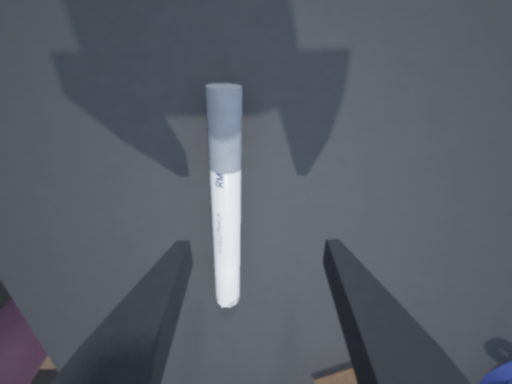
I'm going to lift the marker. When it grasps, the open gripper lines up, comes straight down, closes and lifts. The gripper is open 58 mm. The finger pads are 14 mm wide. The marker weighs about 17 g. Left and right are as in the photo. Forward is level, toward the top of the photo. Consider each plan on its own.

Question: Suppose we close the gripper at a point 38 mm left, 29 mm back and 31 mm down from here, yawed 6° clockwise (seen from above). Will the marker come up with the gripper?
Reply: No

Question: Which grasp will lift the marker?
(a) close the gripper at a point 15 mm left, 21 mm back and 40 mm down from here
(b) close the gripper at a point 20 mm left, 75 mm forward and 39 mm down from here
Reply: (a)

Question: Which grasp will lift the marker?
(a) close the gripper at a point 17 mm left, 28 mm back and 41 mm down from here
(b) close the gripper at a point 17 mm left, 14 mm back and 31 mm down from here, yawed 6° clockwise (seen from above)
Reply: (a)

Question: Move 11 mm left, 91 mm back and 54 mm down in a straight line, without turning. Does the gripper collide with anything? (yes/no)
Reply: yes

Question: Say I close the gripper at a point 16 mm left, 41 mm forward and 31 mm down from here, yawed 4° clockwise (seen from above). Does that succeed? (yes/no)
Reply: no

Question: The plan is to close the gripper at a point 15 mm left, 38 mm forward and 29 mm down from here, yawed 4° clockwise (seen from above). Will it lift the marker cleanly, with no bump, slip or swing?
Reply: No

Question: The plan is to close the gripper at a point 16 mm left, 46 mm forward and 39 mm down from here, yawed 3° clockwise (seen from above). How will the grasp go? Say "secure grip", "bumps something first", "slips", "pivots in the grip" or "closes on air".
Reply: secure grip

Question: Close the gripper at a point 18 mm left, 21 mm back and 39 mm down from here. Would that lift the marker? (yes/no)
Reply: yes

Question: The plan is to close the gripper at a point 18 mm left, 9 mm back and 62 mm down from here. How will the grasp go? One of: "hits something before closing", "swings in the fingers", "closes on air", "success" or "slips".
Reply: hits something before closing
